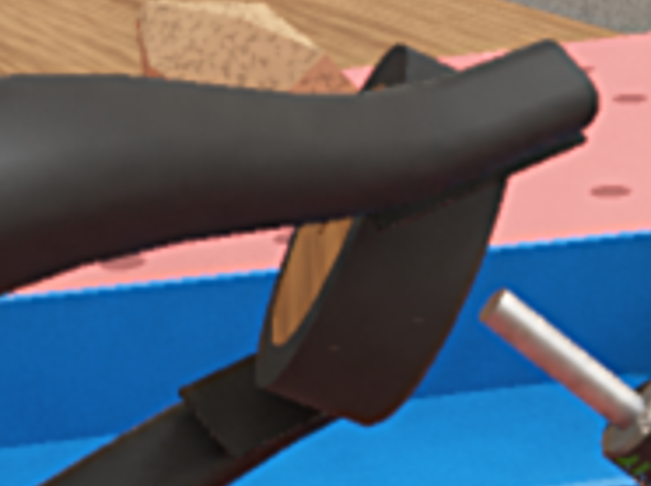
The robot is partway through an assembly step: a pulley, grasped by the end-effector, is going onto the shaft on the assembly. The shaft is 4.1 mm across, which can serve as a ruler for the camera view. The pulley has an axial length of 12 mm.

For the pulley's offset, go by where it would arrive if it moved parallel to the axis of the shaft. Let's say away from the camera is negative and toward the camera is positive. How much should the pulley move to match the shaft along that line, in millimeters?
+2.4 mm
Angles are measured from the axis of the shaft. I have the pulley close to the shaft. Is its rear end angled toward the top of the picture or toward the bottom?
Bottom
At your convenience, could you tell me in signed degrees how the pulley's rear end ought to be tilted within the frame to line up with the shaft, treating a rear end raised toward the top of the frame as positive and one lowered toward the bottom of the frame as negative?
+15°
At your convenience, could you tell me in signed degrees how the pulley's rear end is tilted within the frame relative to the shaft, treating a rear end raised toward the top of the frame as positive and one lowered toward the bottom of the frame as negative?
-15°
